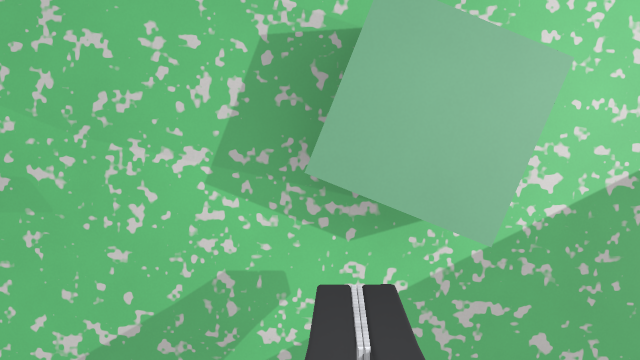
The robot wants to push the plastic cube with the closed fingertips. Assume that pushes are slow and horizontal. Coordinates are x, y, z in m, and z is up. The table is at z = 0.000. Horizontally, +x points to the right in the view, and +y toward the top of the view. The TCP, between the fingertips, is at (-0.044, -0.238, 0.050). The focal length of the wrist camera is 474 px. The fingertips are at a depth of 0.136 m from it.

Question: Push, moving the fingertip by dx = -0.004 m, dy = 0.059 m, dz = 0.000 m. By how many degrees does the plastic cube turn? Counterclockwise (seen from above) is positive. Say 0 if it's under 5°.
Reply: -36
